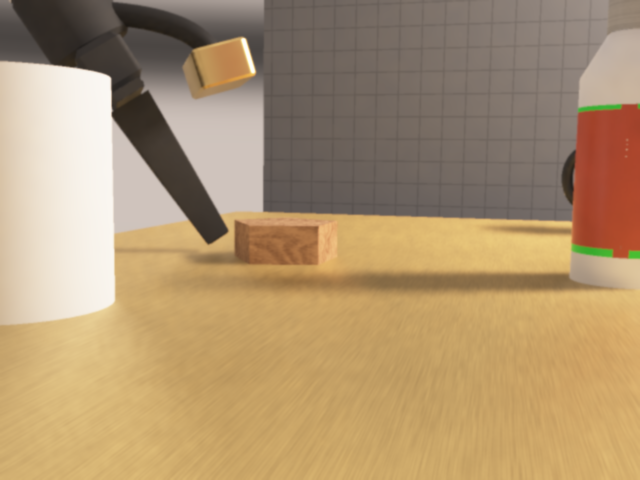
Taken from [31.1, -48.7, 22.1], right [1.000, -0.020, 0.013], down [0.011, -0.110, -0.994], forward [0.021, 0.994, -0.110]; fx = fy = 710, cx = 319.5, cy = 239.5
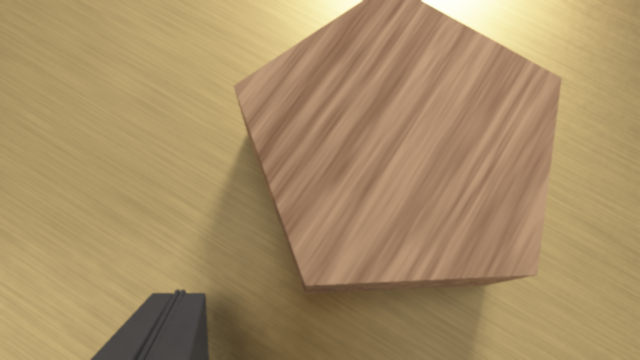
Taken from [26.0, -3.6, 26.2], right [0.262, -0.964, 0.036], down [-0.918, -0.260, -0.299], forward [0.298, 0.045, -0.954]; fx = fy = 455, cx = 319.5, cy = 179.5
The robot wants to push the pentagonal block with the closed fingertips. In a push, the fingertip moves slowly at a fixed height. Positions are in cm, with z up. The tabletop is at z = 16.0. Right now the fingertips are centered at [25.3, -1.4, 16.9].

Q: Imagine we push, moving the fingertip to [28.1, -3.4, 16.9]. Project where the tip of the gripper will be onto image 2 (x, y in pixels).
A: [320, 219]

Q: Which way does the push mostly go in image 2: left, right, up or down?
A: right

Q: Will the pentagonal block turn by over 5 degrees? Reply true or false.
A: false

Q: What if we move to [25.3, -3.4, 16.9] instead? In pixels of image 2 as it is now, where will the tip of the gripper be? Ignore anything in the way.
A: [281, 356]

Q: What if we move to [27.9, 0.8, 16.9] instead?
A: [125, 172]

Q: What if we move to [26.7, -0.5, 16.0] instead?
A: [173, 252]
